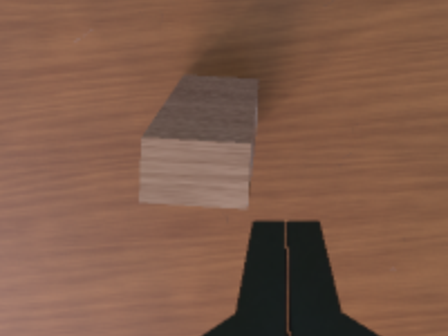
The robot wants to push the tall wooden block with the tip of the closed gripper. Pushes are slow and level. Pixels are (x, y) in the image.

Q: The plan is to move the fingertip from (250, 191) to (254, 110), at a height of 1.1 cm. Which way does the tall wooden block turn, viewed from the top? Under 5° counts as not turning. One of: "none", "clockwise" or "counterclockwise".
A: counterclockwise
